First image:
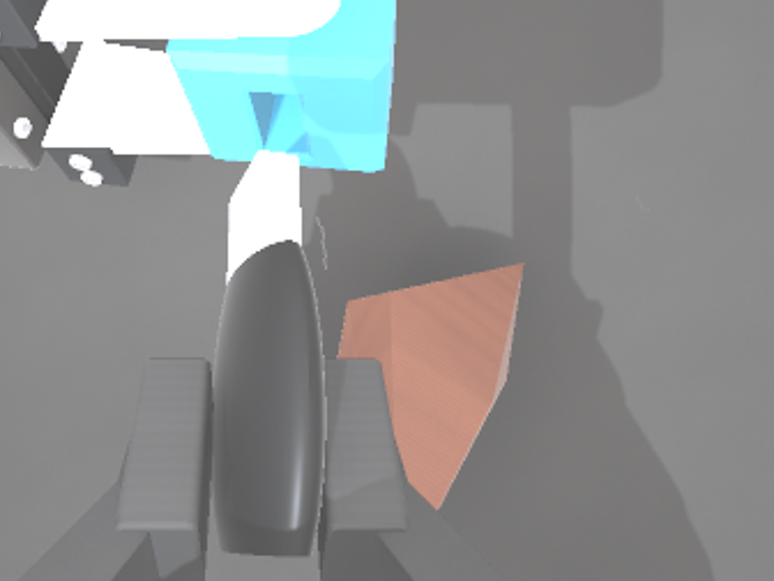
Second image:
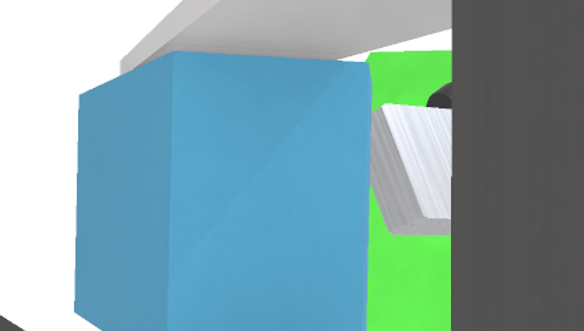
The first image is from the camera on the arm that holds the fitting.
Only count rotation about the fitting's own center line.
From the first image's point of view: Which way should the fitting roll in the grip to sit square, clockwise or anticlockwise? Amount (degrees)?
Anticlockwise, 17°
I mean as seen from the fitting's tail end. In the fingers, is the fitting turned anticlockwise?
No
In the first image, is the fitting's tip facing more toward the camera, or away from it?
Away
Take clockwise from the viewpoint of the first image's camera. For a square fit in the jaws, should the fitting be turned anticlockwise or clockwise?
Anticlockwise
